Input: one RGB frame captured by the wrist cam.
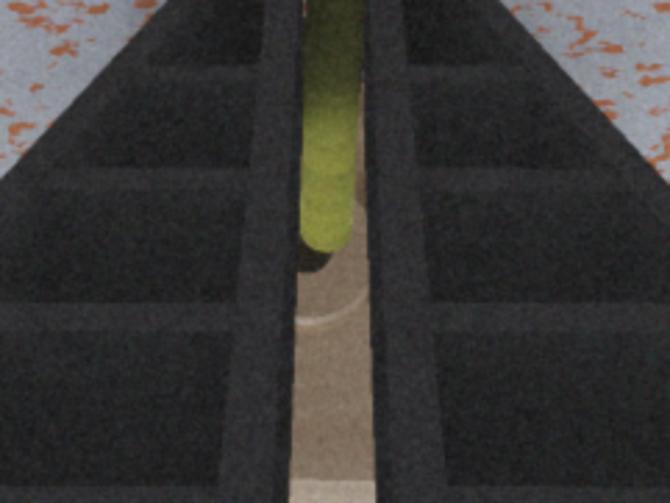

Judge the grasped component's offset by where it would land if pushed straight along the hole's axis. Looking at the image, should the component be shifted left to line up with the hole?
Yes
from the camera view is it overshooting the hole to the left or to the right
to the right
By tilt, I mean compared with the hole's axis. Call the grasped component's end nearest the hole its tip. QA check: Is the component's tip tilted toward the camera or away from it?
The tip is tilted 7° toward the camera.
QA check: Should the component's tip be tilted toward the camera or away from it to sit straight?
The tip should be tilted 7° away from the camera.
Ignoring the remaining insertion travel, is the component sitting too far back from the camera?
No.
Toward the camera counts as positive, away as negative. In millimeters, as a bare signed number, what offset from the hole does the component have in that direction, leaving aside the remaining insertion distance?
0.7
